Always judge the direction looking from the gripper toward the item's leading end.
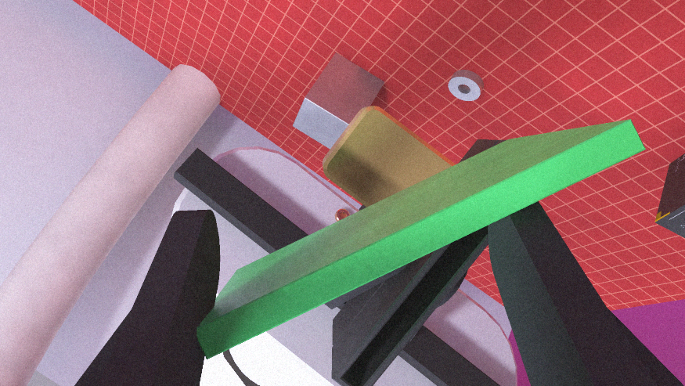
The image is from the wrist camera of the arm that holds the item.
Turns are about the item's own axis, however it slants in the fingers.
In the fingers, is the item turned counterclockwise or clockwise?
Counterclockwise
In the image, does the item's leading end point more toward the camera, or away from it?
Away
